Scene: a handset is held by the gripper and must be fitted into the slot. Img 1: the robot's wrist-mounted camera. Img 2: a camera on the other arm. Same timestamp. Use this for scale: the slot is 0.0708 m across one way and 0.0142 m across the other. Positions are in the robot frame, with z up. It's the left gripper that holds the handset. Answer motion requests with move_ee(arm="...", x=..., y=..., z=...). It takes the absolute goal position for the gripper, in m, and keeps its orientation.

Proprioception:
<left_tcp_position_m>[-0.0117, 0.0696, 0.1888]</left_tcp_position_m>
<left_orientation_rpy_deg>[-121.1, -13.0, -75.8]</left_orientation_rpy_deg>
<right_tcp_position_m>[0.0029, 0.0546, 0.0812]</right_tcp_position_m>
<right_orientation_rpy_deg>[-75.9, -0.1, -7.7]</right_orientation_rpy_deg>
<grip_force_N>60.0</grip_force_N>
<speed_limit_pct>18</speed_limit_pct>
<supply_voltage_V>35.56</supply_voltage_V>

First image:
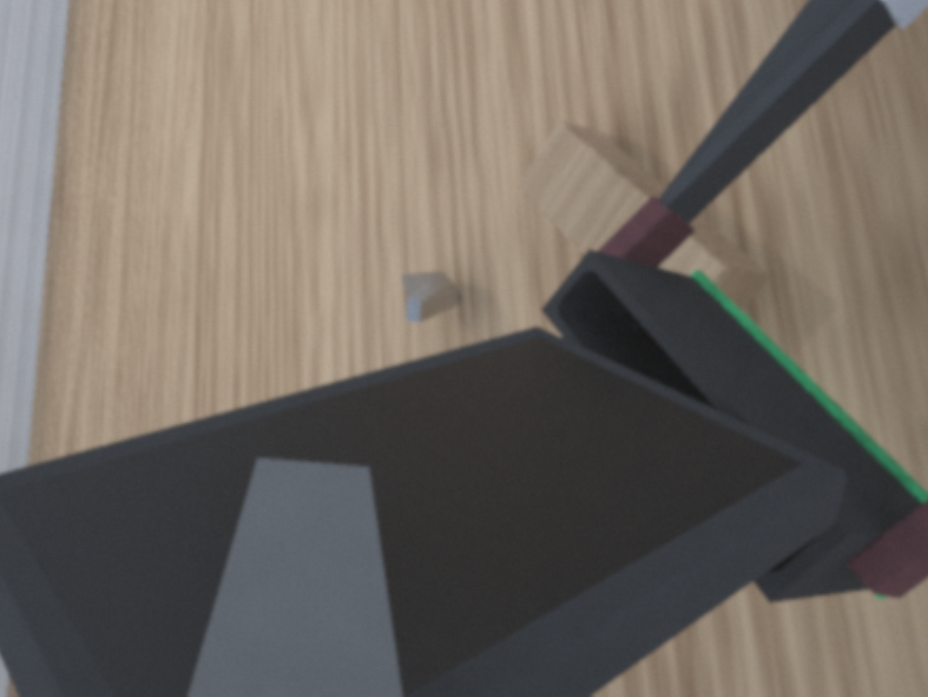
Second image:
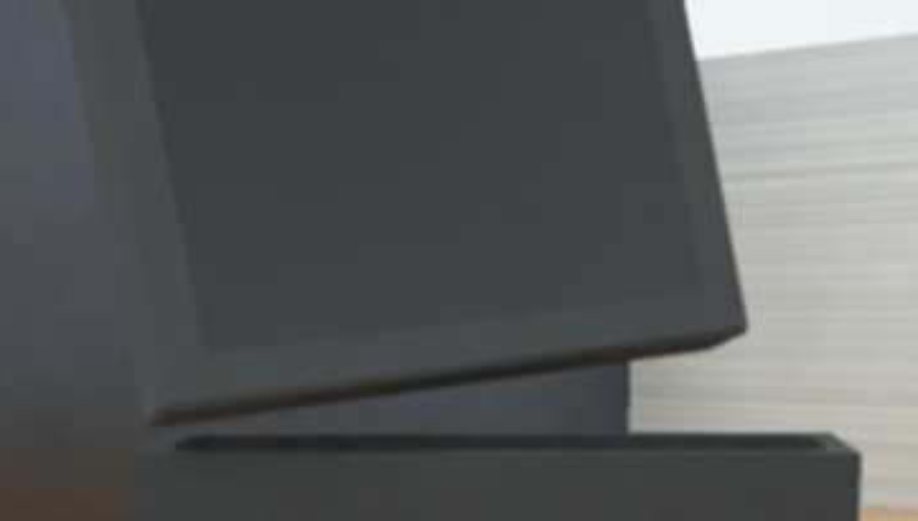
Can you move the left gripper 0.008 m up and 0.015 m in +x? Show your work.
Now at [-0.0117, 0.0696, 0.1888]
Move by [0.0150, 0.0000, 0.0080]
x: -0.0117 + 0.0150 = 0.0033
y: 0.0696 + 0.0000 = 0.0696
z: 0.1888 + 0.0080 = 0.1968
So: move_ee(arm="left", x=0.0033, y=0.0696, z=0.1968)
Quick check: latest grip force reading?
60.0 N
